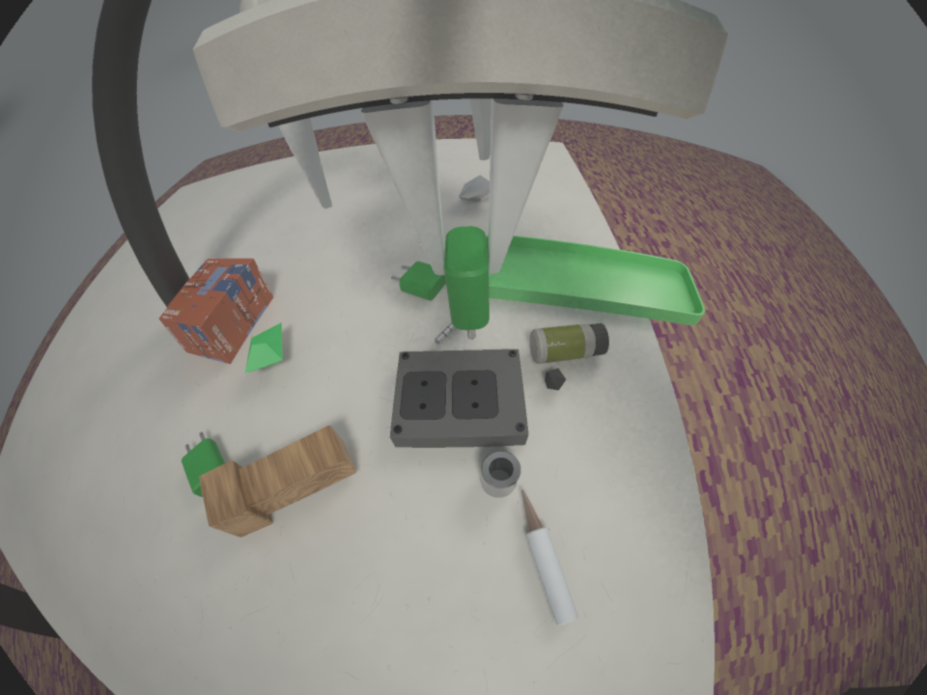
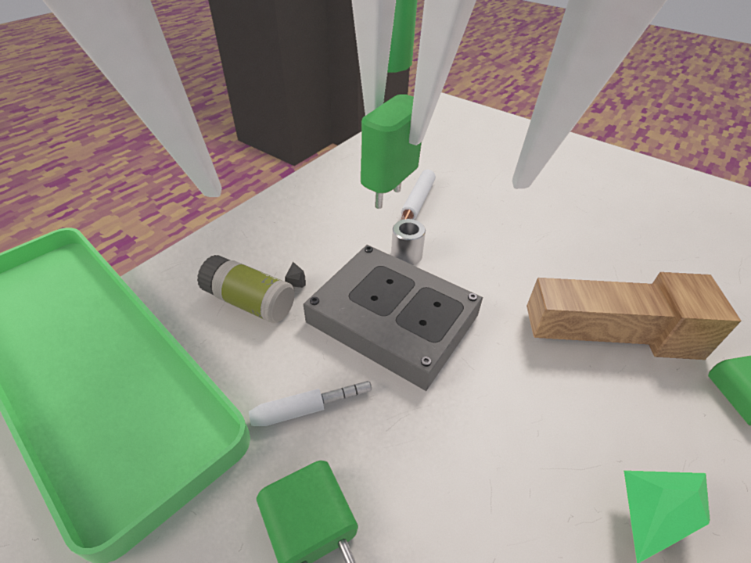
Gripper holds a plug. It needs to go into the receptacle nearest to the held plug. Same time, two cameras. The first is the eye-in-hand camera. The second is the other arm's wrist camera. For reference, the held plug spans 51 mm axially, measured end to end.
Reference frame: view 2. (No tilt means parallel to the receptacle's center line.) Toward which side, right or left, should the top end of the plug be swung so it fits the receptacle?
left
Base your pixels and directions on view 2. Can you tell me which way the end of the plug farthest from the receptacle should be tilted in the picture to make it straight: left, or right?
Left
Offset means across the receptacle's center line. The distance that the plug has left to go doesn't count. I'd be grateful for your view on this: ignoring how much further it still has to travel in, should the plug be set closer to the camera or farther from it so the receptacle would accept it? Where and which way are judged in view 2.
farther
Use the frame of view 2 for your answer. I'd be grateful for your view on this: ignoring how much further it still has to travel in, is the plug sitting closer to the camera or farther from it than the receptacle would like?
closer
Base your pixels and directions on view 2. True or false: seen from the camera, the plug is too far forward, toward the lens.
True
